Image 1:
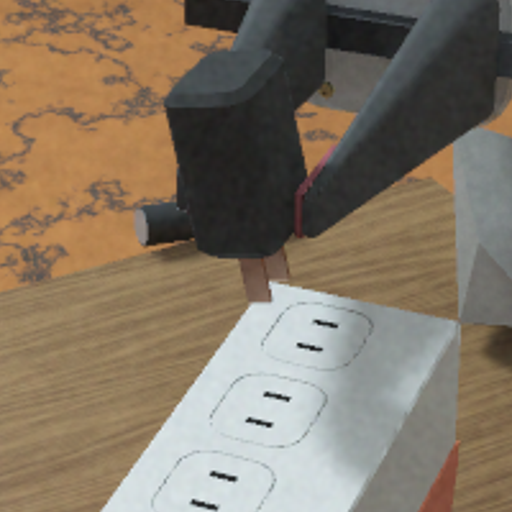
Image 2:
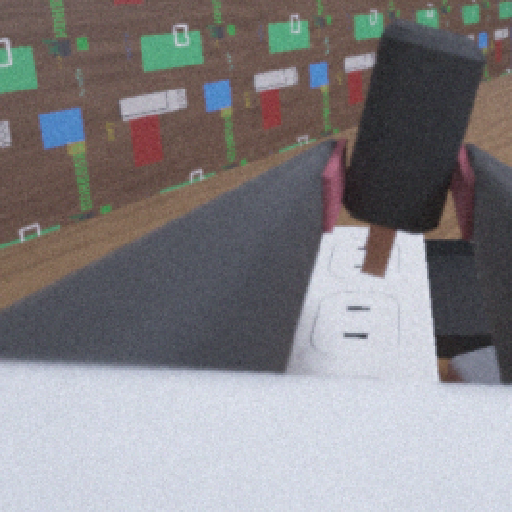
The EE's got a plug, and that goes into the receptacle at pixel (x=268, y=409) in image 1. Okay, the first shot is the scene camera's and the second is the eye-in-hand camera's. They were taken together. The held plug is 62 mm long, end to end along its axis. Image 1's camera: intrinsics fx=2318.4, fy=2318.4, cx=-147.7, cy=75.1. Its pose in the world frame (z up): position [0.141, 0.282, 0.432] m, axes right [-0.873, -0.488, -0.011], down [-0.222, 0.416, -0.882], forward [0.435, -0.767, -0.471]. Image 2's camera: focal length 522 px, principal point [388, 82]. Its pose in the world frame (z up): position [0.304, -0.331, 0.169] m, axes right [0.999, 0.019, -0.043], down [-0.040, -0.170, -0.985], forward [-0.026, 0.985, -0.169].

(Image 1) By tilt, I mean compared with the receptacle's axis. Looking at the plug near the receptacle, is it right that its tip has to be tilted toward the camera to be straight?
No
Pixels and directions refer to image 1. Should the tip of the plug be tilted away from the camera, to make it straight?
Yes
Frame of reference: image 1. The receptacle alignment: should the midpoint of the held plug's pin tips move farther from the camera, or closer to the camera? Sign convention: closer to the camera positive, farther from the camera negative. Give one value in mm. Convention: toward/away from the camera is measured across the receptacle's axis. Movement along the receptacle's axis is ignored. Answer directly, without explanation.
14.6
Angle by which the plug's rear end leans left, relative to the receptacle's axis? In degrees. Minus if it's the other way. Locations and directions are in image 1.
11
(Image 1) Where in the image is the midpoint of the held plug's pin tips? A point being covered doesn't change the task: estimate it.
[269, 291]
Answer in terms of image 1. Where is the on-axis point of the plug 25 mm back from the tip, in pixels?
[250, 203]
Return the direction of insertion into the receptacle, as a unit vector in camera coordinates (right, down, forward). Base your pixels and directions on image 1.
[0.07, 0.90, 0.44]
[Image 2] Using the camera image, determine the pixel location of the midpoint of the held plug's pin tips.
[373, 262]
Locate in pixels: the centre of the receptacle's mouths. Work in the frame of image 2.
[357, 321]
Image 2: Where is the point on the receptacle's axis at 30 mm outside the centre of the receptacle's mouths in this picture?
[358, 225]
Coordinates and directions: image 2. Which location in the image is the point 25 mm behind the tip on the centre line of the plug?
[397, 173]
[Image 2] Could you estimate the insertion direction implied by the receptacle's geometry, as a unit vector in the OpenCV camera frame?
[-0.03, 0.98, 0.17]
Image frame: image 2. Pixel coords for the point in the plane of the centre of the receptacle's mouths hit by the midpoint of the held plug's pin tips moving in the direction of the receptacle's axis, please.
[371, 354]
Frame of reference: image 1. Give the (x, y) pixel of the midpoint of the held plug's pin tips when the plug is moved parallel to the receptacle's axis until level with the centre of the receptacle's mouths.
[269, 377]
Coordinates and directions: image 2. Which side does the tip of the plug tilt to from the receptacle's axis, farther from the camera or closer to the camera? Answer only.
Farther
